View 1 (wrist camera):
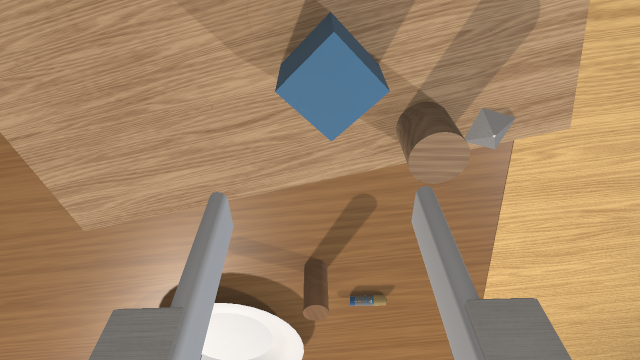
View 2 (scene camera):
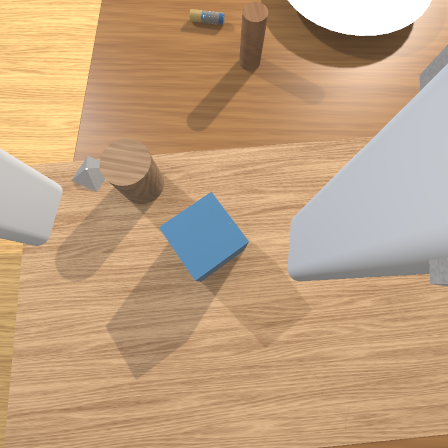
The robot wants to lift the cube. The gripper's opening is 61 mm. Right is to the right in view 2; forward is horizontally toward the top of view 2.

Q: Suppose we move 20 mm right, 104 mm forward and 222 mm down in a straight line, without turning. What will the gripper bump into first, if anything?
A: Nothing
